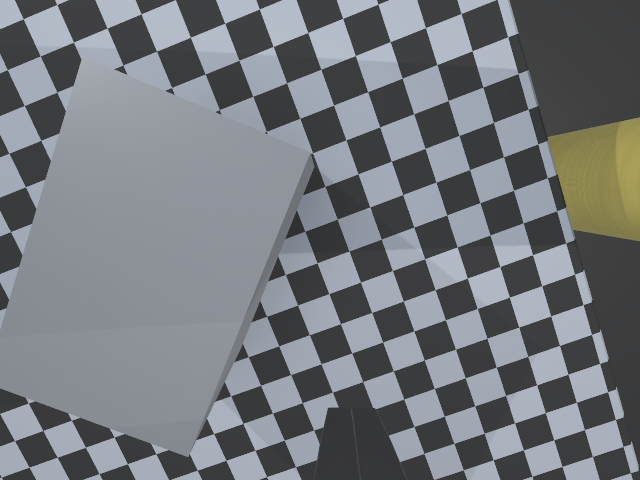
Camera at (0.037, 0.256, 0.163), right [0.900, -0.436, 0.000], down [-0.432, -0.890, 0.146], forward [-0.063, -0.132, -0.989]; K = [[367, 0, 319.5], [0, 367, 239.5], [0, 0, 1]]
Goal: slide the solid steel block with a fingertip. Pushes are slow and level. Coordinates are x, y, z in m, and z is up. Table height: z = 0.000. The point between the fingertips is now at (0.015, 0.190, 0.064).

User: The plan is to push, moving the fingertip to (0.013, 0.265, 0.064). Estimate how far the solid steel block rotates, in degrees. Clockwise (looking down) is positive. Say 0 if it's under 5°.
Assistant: -26

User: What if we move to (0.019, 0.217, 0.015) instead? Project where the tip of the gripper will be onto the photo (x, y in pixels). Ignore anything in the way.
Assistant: (321, 290)

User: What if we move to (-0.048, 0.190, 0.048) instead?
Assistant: (183, 466)

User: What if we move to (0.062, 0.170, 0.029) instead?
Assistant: (475, 359)

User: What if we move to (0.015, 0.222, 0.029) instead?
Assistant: (306, 293)

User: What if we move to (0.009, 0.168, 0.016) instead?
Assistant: (350, 399)

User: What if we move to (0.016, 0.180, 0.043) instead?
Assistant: (359, 408)

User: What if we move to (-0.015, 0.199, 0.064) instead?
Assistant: (247, 439)
